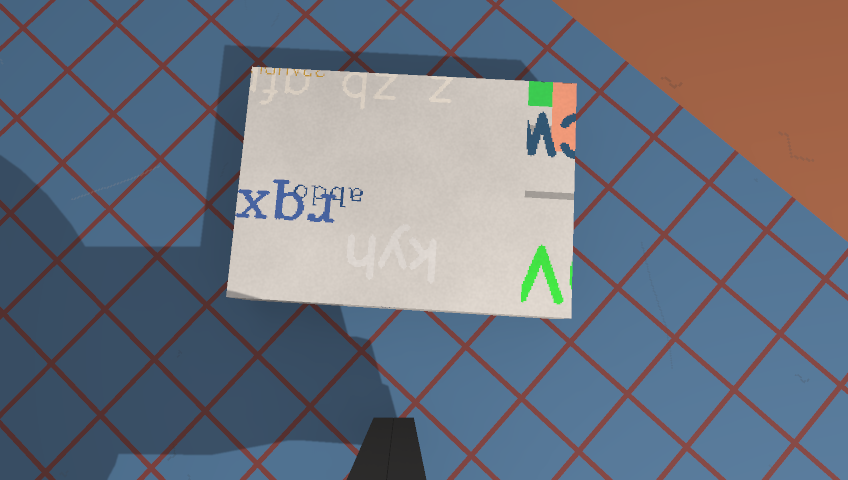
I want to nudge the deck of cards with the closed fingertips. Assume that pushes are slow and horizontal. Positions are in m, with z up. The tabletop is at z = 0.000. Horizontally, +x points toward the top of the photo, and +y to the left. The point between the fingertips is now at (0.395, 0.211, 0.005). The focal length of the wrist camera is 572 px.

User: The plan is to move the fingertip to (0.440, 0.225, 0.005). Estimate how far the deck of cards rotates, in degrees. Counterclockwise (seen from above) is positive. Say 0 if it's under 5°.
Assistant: -13
